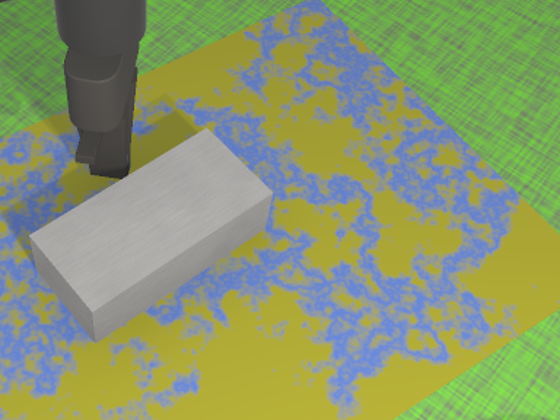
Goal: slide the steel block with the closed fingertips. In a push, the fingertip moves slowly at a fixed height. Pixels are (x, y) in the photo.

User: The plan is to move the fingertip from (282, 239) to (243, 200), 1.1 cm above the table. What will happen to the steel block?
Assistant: It slides, and turns counterclockwise by about 20° (seen from above).
